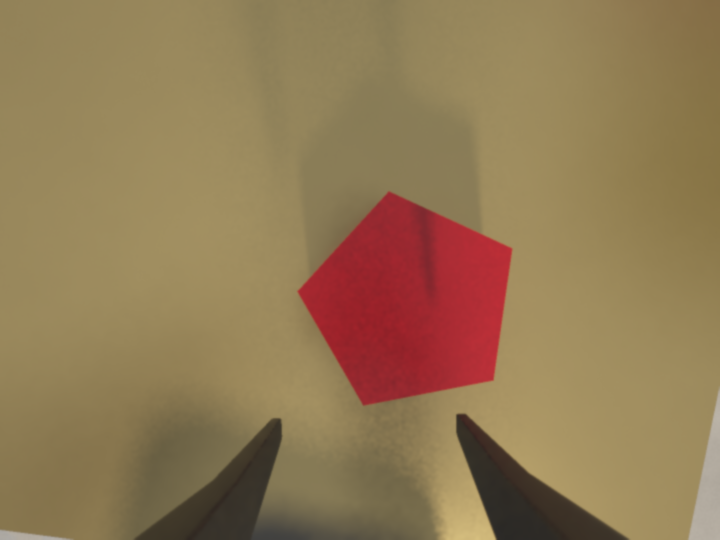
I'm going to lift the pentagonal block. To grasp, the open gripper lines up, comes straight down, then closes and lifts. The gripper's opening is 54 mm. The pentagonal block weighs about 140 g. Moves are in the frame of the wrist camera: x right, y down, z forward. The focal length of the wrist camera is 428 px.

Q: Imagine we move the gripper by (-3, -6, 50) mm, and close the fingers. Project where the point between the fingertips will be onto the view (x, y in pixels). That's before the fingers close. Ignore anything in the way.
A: (358, 369)

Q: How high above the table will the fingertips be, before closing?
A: 12 mm

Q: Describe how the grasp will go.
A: A finger hits the pentagonal block on the way in.

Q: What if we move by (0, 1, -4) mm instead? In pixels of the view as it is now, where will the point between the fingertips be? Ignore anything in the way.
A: (369, 433)

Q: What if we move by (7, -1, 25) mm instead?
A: (386, 398)

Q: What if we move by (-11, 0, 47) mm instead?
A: (339, 384)

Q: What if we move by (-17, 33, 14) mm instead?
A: (319, 505)

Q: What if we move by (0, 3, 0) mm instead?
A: (368, 434)

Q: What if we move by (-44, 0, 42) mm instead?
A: (258, 388)
